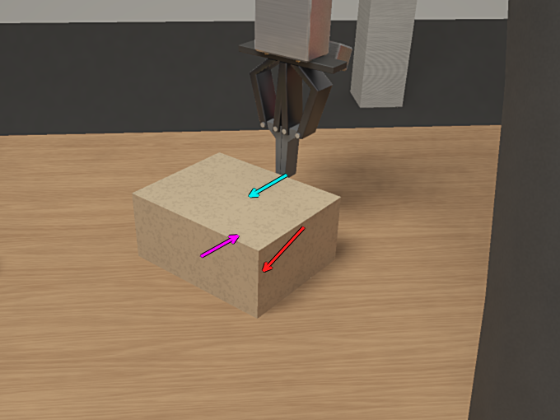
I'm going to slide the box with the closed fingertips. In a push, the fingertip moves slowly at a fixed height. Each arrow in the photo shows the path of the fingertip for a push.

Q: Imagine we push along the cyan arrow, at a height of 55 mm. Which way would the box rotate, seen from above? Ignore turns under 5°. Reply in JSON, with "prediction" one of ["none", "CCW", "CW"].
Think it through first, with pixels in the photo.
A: The push goes from (285, 175) to (250, 195).
In the photo, it goes mostly left.
The center of mass is at (236, 227). Projected to the push's height, it's at (236, 206).
The push's line passes through the center of mass.
Pushing left, through the center of mass, slides it with almost no turn.
Answer: {"prediction": "none"}
